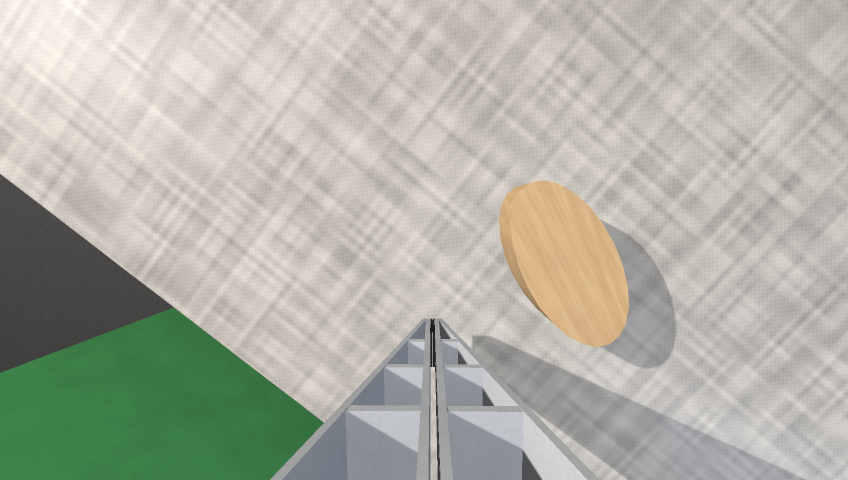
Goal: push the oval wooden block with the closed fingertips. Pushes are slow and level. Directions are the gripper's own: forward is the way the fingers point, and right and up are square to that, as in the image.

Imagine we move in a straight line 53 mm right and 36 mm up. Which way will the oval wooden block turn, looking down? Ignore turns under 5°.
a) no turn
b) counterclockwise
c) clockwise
c

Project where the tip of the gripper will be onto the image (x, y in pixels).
[545, 260]

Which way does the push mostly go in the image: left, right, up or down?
right
